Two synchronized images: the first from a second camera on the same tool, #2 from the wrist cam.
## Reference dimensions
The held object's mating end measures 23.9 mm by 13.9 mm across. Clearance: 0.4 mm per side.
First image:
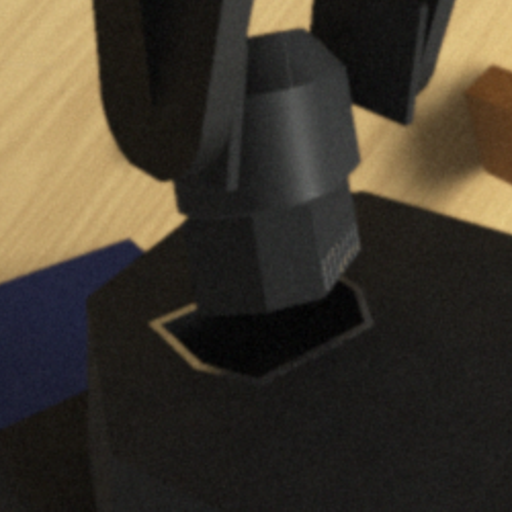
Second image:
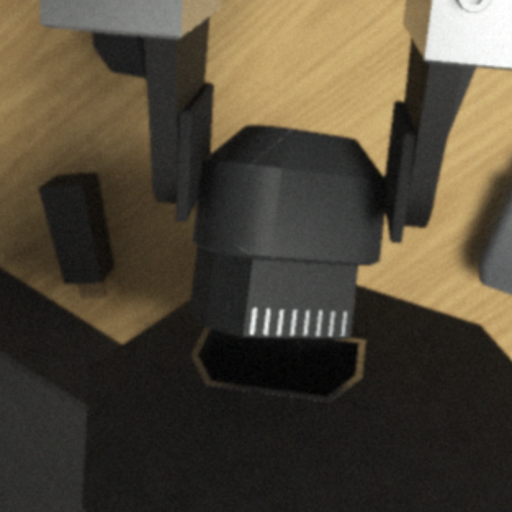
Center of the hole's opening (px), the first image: (275, 318)
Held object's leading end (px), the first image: (289, 276)
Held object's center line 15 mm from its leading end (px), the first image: (269, 154)
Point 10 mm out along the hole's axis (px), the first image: (279, 248)
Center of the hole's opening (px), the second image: (277, 359)
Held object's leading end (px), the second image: (278, 327)
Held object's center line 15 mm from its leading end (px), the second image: (290, 227)
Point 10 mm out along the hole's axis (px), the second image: (279, 302)
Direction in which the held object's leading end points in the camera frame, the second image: [-0.12, 0.99, -0.09]
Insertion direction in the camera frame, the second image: [-0.05, 0.96, 0.27]
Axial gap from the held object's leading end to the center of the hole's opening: 7.0 mm
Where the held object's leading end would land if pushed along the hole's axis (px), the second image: (276, 367)
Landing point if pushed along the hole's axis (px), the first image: (286, 325)
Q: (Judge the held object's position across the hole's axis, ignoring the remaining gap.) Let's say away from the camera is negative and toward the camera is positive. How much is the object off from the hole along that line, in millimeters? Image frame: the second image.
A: +1.9 mm
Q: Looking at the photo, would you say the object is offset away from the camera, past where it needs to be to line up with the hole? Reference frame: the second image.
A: No
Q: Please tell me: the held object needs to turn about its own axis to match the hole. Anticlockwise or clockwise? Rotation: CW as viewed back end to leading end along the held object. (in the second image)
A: Clockwise
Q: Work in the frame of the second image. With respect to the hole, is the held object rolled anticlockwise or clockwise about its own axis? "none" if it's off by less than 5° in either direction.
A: Anticlockwise
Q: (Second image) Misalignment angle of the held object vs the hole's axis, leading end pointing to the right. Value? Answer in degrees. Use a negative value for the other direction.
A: -4
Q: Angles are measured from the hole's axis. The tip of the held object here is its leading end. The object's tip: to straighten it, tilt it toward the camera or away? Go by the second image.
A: Away, by 21°.
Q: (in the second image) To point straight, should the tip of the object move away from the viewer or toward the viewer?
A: away
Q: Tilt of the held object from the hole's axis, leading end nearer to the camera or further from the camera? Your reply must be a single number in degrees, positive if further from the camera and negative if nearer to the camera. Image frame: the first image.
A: -17
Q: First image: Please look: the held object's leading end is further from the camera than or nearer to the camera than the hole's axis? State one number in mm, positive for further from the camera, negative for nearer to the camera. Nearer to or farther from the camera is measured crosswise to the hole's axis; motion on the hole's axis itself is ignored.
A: -1.3
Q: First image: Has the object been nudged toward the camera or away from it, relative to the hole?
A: Toward it
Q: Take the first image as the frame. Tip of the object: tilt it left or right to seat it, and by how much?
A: Left by 13°
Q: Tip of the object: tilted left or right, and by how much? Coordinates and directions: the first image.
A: Right by 13°
